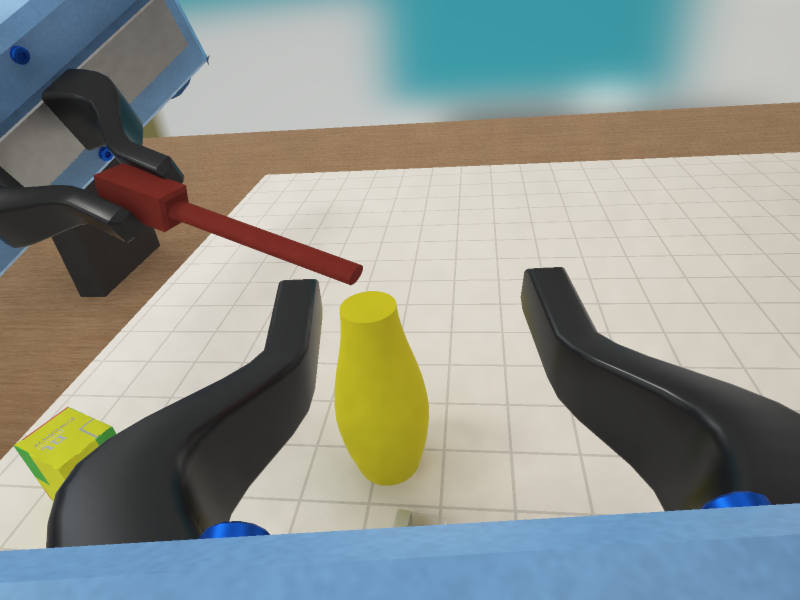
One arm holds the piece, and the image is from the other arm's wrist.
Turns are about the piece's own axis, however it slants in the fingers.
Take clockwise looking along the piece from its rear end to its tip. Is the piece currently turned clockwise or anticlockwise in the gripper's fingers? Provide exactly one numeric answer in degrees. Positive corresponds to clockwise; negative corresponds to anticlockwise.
-28
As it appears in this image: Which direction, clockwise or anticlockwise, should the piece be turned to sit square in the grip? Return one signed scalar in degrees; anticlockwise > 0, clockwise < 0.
28
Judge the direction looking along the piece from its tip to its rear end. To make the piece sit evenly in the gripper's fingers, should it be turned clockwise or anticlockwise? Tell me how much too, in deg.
anticlockwise, 28°
